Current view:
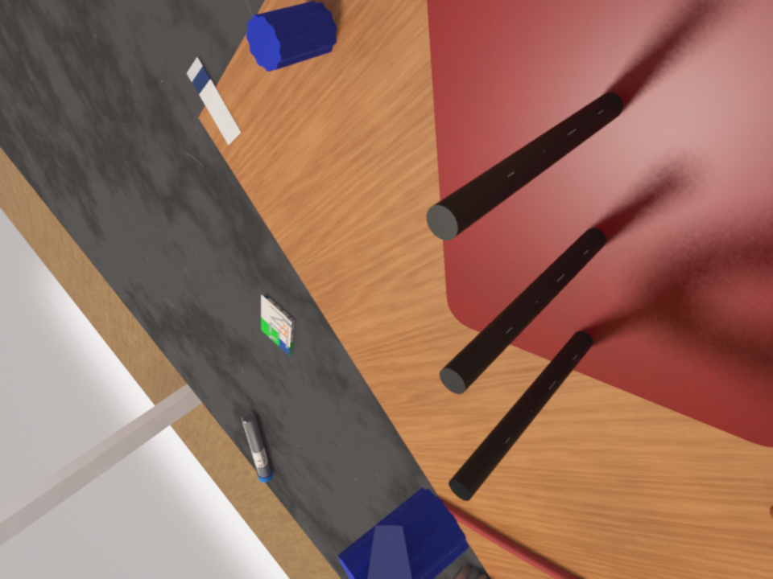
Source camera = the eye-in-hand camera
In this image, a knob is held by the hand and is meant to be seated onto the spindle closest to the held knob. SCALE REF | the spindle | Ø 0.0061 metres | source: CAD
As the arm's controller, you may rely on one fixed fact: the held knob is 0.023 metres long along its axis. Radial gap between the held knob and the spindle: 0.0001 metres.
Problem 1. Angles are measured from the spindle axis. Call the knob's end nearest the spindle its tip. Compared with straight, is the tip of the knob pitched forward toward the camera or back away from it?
The tip is pitched forward toward the camera.

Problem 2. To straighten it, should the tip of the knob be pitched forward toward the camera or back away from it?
The tip should be pitched back away from the camera.

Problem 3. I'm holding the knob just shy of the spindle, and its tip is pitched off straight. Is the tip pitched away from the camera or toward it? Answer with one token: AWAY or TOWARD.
TOWARD

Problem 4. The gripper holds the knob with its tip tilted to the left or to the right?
The tip is tilted to the right.

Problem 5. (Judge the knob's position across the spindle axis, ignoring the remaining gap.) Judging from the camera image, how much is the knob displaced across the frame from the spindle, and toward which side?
1.2 mm toward the right

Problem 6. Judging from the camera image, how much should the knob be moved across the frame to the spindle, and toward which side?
1.2 mm toward the left
